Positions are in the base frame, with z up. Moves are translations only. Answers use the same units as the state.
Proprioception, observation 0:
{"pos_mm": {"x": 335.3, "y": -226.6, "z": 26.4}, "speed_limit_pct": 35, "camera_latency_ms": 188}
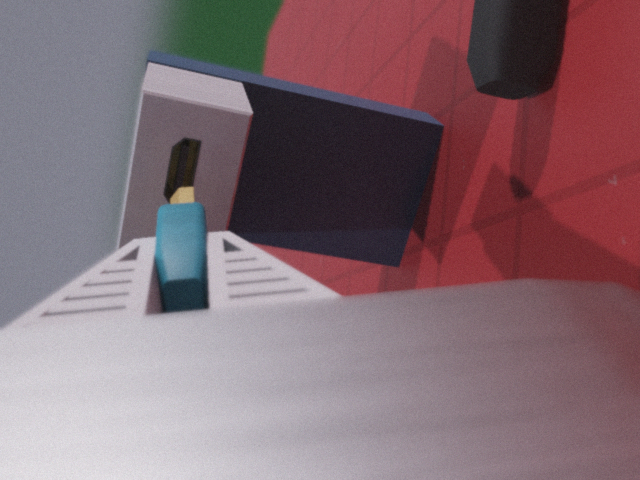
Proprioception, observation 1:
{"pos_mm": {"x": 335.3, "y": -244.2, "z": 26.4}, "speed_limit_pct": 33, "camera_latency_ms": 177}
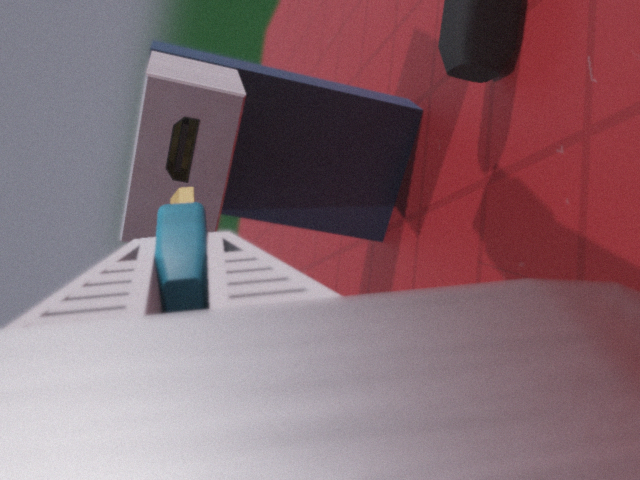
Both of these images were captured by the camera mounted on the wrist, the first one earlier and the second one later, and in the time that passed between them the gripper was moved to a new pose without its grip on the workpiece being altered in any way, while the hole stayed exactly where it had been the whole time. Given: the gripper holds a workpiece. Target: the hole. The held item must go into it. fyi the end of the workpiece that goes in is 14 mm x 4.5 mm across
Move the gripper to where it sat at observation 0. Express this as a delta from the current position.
{"x": 0.0, "y": 17.6, "z": 0.0}
